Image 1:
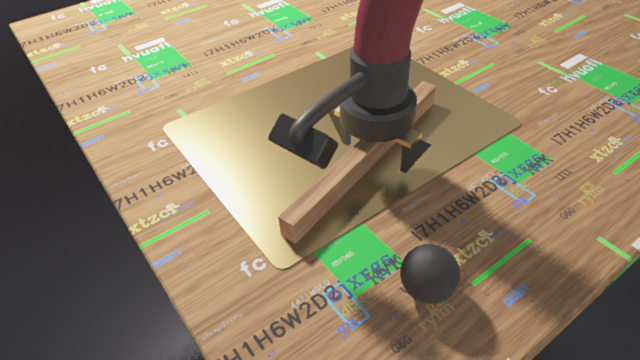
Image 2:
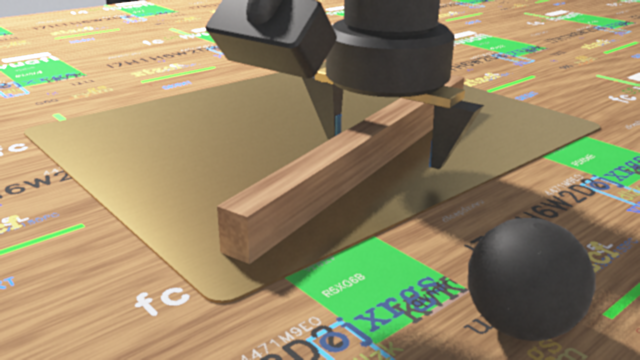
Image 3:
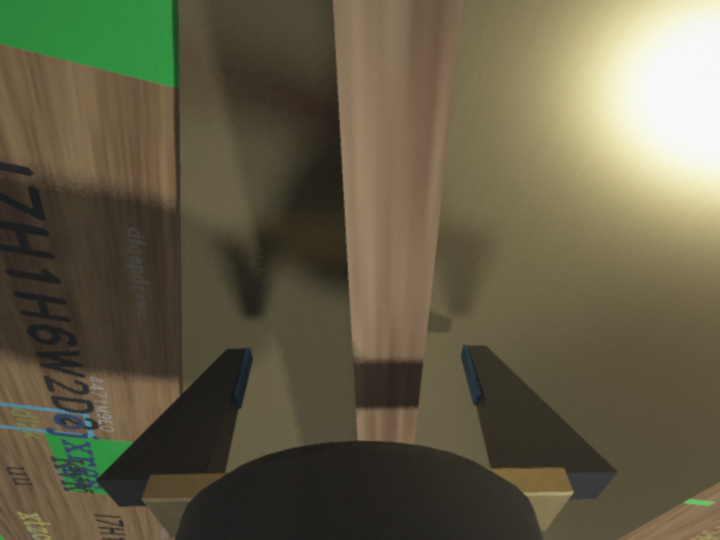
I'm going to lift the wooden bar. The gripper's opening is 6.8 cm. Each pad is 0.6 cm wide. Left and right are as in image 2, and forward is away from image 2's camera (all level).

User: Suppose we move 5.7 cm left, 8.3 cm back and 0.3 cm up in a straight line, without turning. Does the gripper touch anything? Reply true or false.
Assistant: false
